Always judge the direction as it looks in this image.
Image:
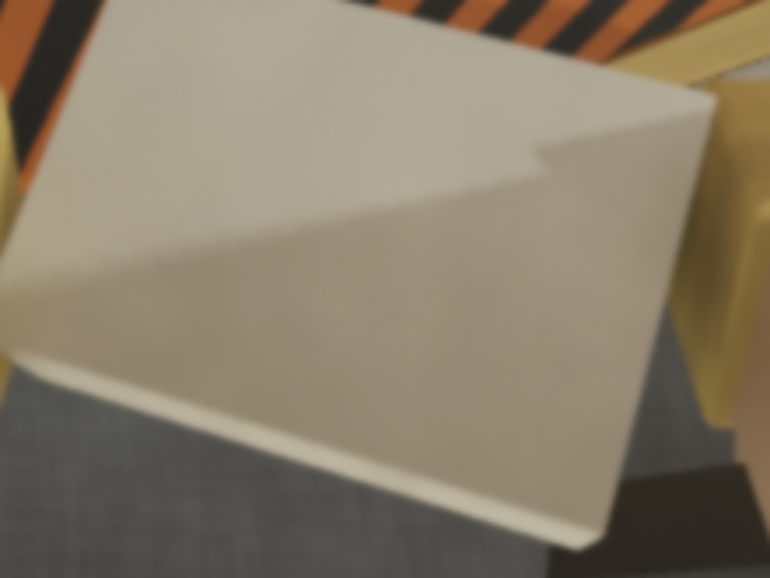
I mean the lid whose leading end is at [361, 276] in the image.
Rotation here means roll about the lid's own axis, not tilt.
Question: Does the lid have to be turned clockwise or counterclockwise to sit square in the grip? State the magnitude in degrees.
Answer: 18 degrees counterclockwise
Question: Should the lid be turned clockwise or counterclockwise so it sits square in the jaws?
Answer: Counterclockwise
